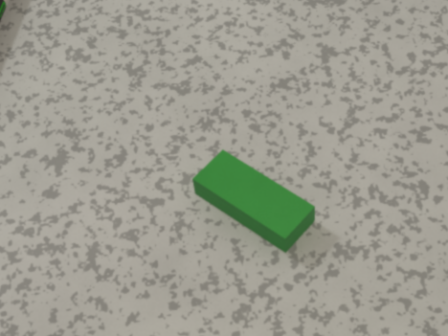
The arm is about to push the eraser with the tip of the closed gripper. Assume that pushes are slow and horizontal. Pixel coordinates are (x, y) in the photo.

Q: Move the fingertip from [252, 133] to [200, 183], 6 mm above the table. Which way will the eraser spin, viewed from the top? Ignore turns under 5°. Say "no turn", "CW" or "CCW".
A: CCW
